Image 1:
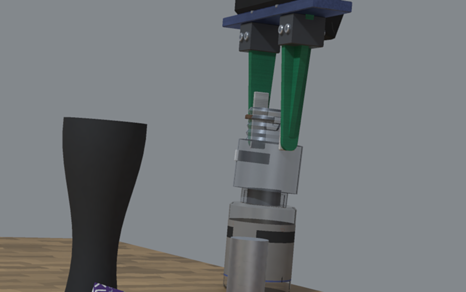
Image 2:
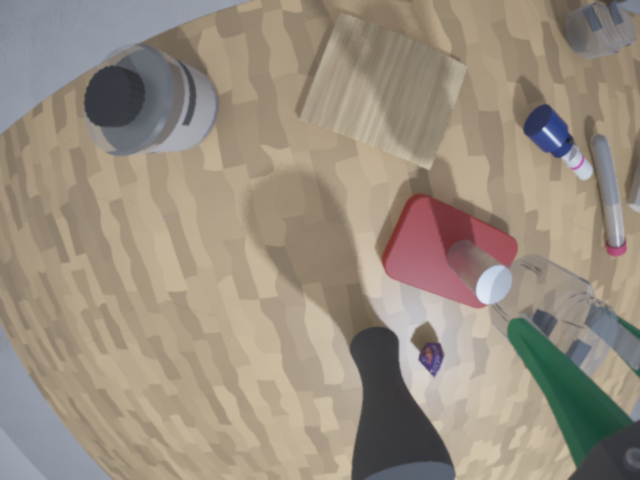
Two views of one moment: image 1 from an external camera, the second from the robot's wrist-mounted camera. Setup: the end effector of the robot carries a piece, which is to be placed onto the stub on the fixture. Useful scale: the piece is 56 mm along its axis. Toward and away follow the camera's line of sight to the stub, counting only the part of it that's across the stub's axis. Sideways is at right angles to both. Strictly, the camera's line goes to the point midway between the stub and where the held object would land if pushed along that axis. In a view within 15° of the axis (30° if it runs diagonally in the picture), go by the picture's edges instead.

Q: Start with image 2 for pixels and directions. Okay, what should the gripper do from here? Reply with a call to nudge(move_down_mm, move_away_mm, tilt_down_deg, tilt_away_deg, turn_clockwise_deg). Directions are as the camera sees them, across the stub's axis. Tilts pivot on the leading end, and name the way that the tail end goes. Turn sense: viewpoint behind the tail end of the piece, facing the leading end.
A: nudge(5.4, 5.5, 2, 1, 0)
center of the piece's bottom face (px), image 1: [263, 205]
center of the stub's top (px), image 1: [249, 238]
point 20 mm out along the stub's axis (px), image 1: [252, 204]
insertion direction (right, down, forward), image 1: [-0.08, 1.00, -0.01]
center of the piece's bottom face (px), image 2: [514, 288]
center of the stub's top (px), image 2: [494, 285]
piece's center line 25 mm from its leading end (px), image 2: [545, 312]
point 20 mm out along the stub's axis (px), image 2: [513, 302]
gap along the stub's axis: 19.9 mm
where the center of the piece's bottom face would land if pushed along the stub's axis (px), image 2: [495, 271]
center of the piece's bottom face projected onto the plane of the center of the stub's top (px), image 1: [260, 239]
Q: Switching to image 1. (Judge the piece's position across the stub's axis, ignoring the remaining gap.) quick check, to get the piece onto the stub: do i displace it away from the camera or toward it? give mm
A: toward the camera, 4.5 mm
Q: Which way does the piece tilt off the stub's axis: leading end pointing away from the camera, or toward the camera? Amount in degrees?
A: toward, 1°
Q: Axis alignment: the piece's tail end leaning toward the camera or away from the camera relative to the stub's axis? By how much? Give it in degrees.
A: away, 1°
